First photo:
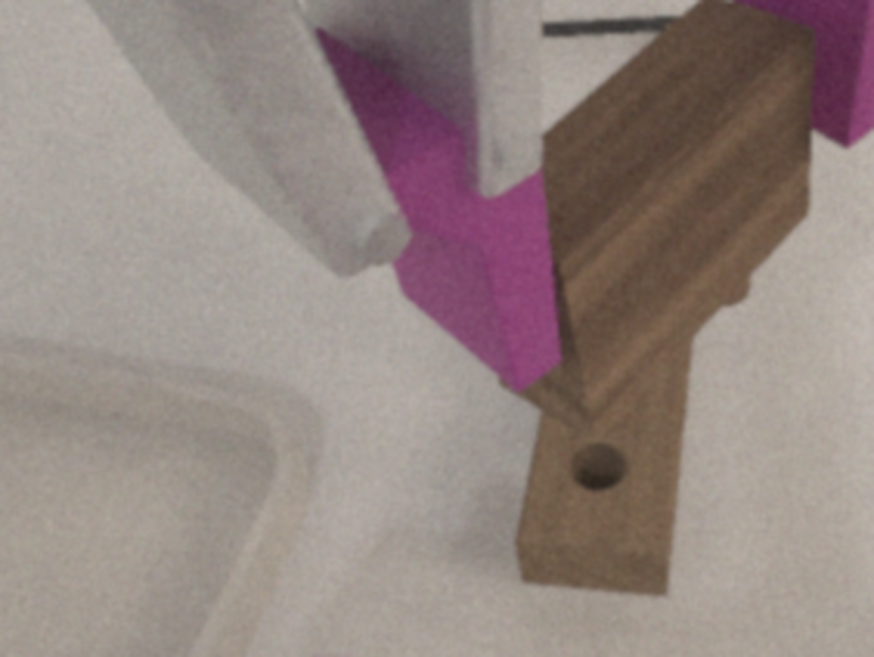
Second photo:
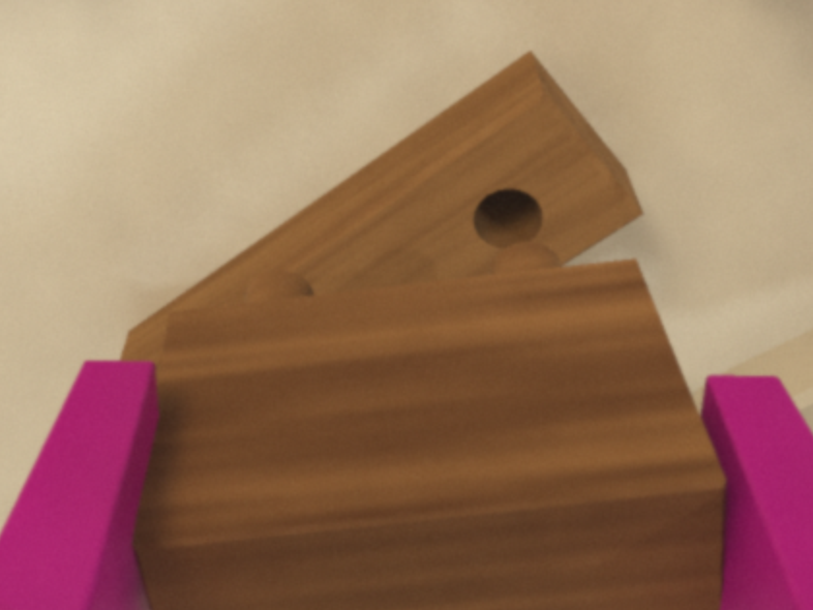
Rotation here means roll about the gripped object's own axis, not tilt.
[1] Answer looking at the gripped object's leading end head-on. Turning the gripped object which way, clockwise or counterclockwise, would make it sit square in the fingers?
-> Counterclockwise
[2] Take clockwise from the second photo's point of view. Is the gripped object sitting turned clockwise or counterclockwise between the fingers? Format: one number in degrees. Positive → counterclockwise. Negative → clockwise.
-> +7
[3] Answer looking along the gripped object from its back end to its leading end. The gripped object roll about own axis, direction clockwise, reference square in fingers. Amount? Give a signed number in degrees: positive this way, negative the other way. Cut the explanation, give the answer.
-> -7
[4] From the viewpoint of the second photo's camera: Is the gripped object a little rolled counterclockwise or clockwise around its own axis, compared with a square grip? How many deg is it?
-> Counterclockwise, 7 degrees
